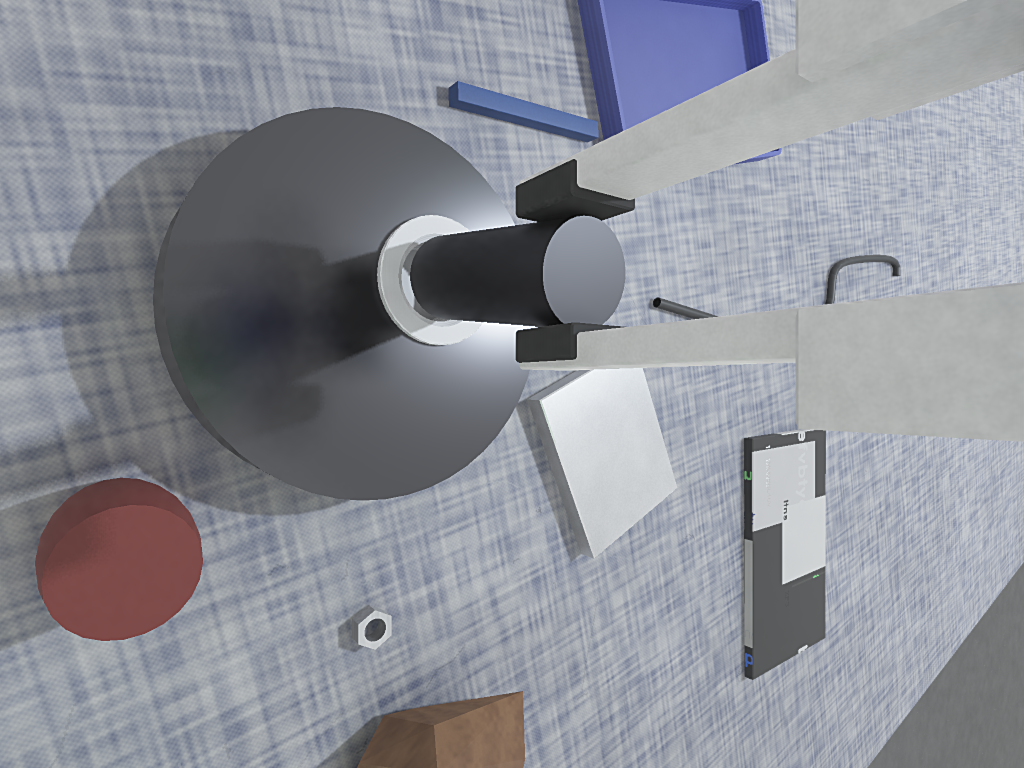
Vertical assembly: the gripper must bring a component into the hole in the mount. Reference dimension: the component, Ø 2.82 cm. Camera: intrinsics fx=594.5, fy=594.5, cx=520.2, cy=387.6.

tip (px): [447, 277]
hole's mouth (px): [441, 280]
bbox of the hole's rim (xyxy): [404, 239, 475, 320]
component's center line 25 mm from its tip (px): [488, 276]
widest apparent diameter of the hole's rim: 83 px
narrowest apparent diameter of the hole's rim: 70 px
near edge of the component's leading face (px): [411, 286]
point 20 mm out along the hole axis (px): [471, 272]
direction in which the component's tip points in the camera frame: [-0.60, -0.13, 0.79]
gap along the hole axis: 6.9 mm
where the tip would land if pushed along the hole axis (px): [437, 280]
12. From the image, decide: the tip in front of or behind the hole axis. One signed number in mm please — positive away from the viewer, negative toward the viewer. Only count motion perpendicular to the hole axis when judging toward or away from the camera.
-1.3
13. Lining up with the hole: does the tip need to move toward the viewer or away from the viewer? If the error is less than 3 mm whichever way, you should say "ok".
ok
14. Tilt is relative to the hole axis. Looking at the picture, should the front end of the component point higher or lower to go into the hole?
lower
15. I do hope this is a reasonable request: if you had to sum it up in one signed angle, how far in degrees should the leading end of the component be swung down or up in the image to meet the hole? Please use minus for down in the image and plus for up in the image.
-6.4°
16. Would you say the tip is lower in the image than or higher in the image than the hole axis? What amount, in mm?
0.4 mm higher
